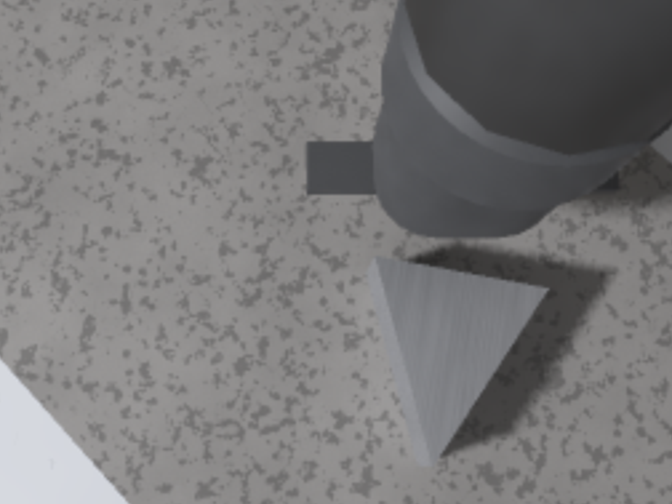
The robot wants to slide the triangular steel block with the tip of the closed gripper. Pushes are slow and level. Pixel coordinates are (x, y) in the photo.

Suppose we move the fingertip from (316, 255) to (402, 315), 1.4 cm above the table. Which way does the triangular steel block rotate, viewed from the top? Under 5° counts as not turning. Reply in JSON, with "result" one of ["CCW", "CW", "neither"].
{"result": "CW"}
